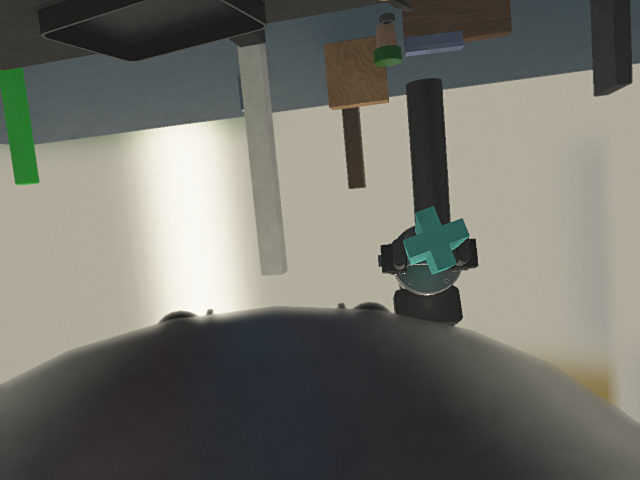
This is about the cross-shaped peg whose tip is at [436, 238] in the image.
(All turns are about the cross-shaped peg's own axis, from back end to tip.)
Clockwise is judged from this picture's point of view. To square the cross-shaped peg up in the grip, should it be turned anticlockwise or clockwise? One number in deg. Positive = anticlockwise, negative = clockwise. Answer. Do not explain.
-17

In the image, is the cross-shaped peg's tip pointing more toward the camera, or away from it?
toward
